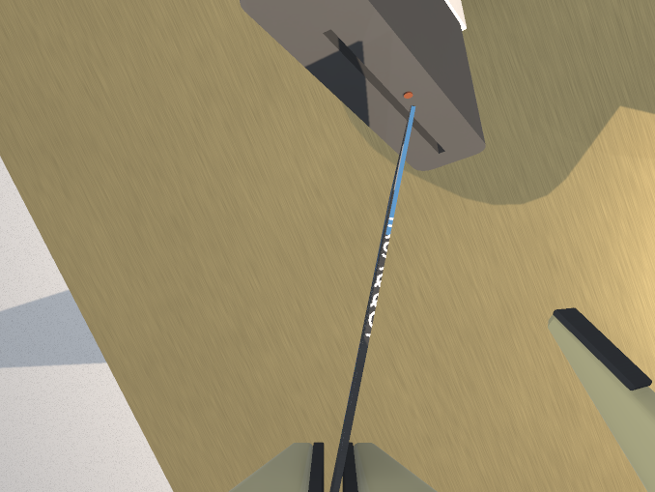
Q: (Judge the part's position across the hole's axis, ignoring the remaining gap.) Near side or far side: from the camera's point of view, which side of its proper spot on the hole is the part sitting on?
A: Far side
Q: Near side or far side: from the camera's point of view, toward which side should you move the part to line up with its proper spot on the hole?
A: Near side
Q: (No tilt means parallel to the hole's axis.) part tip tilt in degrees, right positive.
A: 18
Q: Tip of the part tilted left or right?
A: Right
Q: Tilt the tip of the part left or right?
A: Left
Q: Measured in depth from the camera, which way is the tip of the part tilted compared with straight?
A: Toward the camera
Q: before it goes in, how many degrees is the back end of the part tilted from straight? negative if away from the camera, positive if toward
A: -8°
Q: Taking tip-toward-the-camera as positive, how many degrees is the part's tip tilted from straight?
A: 8 degrees
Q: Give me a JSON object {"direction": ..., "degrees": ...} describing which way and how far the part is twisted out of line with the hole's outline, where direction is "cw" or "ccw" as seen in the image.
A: {"direction": "cw", "degrees": 31}
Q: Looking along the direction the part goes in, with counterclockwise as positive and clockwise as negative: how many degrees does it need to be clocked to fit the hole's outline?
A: 31°
